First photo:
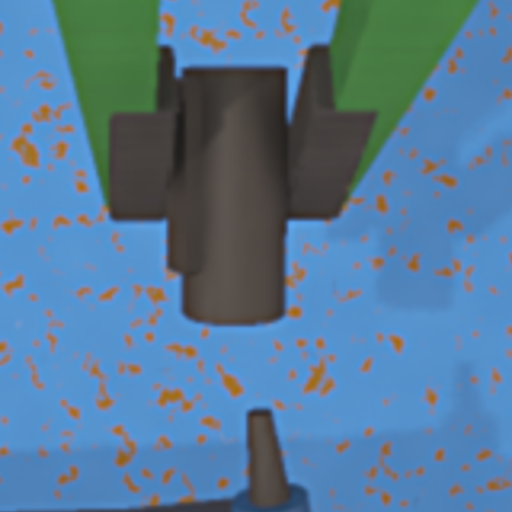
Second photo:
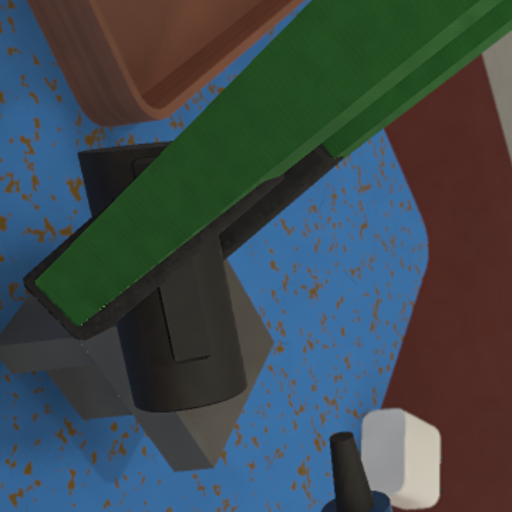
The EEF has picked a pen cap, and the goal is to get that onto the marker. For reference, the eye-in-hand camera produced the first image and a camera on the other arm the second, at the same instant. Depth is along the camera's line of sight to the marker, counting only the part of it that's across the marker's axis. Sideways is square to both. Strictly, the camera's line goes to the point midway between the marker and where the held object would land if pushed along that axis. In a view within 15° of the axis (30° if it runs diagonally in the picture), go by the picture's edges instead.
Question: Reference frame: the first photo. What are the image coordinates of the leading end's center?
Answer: (233, 314)

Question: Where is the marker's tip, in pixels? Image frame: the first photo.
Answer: (259, 412)

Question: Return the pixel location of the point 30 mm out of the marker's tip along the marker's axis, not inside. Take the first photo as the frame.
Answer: (226, 152)

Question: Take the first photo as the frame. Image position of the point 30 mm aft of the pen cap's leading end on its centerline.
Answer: (234, 76)

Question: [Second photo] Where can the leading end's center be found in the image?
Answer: (192, 396)

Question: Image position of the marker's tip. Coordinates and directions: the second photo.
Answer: (341, 436)

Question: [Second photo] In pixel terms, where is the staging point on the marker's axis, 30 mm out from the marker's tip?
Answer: (295, 209)

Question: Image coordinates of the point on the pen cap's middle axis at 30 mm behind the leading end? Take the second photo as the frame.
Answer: (141, 155)

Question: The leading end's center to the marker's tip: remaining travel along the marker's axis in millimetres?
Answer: 7.0 mm

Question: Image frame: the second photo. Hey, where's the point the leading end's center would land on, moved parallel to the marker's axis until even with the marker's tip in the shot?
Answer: (205, 445)

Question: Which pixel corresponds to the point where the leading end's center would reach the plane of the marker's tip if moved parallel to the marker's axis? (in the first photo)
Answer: (240, 367)

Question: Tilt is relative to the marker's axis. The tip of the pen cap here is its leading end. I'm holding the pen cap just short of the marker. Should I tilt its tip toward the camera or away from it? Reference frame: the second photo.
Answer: Away from the camera.

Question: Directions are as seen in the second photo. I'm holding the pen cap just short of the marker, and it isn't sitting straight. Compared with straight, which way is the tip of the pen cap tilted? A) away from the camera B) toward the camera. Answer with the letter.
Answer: B

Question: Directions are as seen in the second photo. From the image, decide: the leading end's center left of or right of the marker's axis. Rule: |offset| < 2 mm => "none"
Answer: left

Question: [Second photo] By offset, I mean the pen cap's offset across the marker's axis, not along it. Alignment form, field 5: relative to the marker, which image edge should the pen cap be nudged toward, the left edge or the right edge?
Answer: Right edge

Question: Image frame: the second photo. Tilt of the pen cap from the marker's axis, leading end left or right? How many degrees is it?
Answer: left, 2°

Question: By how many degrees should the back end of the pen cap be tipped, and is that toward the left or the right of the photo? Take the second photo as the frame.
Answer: 2°, toward the left.
